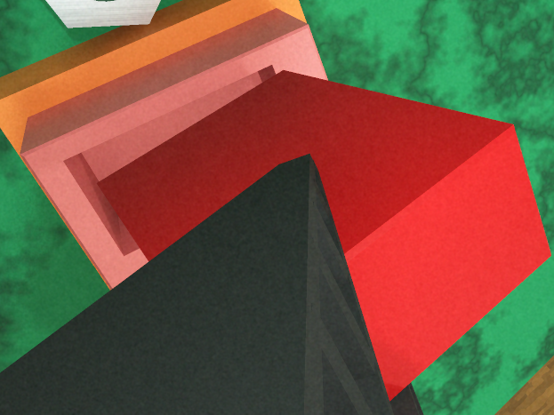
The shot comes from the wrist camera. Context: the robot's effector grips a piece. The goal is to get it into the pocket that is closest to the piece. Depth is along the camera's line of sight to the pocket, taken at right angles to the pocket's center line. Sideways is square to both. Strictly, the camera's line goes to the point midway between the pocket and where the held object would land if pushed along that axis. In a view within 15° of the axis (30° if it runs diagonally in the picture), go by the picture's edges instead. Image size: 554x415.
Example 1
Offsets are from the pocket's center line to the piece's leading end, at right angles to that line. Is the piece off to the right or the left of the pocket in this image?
The right
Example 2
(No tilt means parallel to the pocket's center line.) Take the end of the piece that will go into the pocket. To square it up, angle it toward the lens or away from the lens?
Toward the lens
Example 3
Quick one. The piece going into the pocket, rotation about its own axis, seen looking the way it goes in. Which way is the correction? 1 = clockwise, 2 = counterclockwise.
1
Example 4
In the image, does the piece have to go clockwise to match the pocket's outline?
Yes.
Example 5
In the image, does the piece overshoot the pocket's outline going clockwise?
No.
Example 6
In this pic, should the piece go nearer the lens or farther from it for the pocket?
Farther
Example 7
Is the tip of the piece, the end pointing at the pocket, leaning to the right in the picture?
No
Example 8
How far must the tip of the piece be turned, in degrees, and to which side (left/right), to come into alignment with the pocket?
10.4 degrees, right
